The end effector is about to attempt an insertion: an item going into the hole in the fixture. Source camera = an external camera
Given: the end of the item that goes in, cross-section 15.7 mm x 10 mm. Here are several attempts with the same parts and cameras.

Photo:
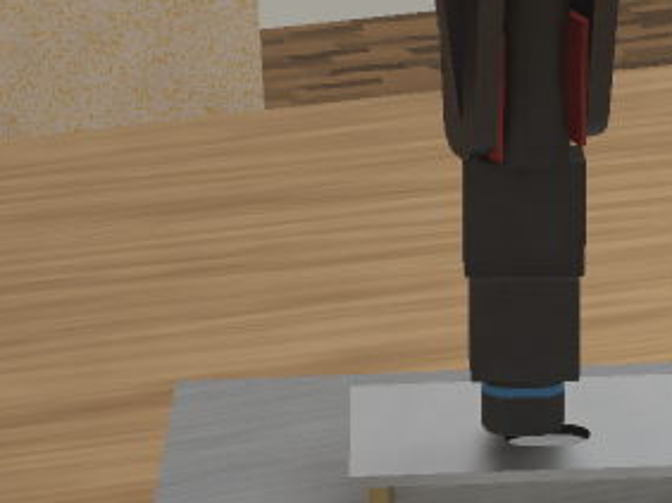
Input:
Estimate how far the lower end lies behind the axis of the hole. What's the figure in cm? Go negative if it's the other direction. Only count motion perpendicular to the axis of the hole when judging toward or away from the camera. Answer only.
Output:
+0.16
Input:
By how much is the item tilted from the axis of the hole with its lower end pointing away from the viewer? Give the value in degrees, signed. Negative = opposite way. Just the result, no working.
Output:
+1
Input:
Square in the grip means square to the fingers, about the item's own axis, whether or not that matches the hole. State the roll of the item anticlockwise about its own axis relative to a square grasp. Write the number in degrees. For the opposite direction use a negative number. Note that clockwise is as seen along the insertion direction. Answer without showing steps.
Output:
-25
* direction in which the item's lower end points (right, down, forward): [0.04, 0.95, 0.31]

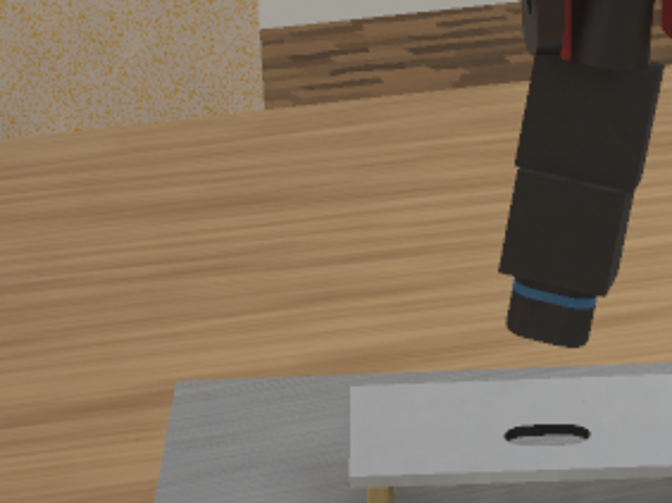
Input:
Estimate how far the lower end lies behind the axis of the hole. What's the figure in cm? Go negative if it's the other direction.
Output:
-0.30
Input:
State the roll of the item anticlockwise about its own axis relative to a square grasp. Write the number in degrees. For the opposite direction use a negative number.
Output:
-25
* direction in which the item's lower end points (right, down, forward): [-0.14, 0.94, 0.30]

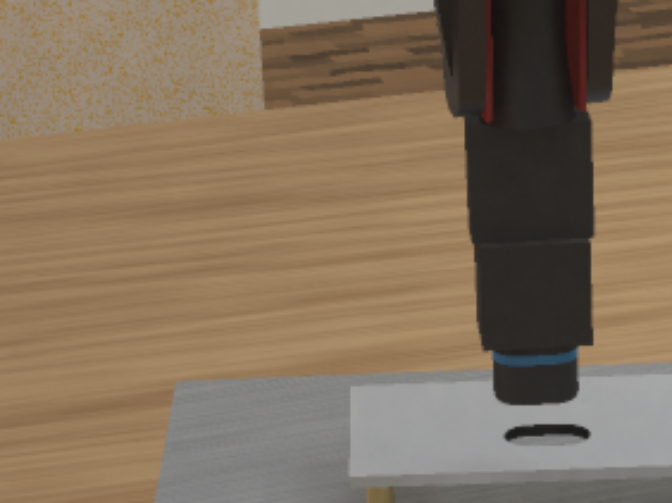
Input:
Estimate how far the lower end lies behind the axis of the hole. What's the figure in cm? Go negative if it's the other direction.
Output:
-0.59
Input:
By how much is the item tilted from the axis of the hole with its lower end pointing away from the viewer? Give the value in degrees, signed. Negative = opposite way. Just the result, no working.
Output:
0
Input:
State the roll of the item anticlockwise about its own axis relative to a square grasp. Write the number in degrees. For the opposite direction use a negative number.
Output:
-10
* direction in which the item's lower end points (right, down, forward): [0.07, 0.96, 0.29]

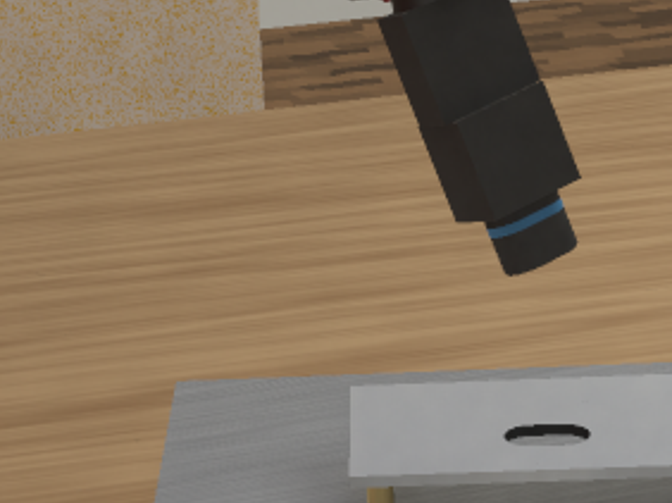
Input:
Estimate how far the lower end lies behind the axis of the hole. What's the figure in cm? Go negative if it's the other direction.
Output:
+0.87
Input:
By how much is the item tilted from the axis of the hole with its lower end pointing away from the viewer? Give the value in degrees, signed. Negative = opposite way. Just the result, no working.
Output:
-7
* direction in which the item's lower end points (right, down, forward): [0.38, 0.92, 0.12]

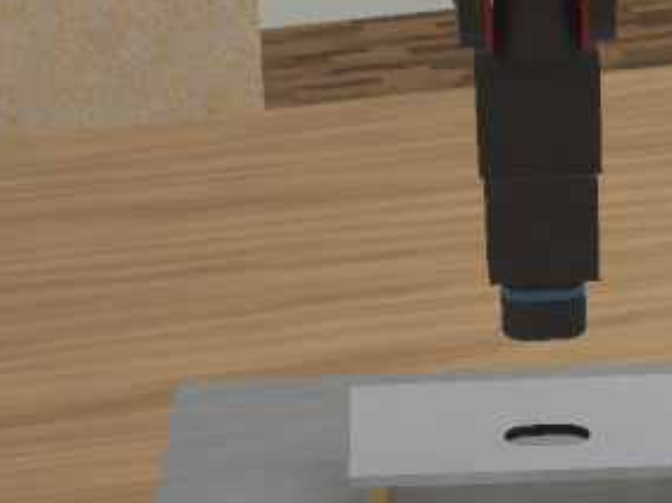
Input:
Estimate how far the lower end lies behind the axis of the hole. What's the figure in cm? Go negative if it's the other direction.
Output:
0.00
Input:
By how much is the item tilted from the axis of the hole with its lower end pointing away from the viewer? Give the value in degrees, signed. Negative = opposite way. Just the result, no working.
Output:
0
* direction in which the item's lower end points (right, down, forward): [0.07, 0.96, 0.29]

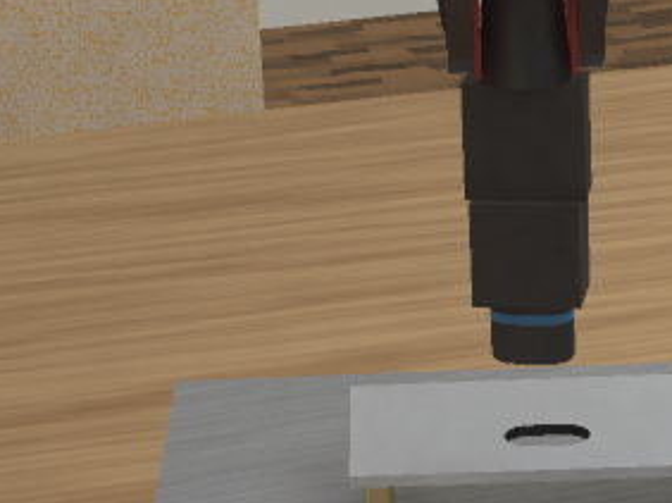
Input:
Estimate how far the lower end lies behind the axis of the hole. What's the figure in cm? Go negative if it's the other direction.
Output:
-0.03
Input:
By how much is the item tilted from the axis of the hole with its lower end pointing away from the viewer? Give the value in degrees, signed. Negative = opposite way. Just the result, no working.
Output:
0
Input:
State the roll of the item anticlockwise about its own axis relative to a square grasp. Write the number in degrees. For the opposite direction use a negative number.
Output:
-11
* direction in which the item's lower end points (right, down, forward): [0.07, 0.96, 0.29]

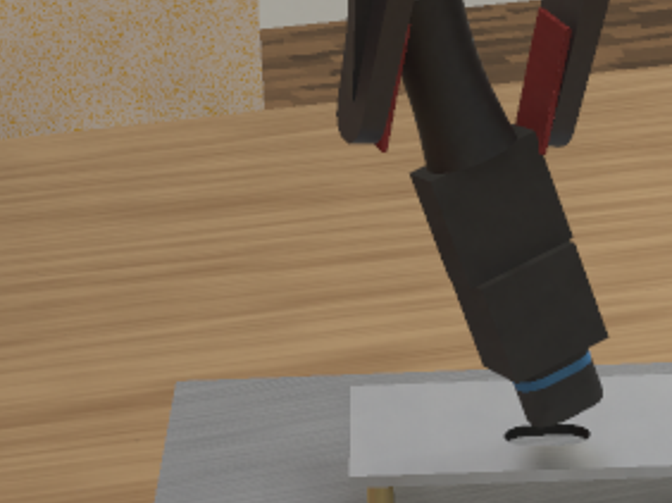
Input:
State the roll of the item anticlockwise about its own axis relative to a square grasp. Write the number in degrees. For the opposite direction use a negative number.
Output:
-2
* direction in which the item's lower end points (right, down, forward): [0.36, 0.89, 0.27]

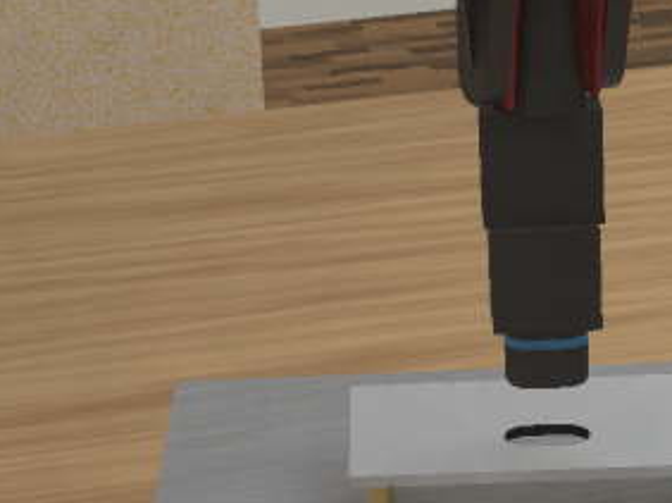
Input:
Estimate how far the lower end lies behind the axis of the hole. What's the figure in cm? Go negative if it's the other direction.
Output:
+0.27
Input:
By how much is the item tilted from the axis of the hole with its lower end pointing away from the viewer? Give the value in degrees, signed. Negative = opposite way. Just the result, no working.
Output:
0
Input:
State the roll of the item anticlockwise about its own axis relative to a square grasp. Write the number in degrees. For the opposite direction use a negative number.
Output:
-23
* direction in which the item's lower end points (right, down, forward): [0.07, 0.96, 0.29]
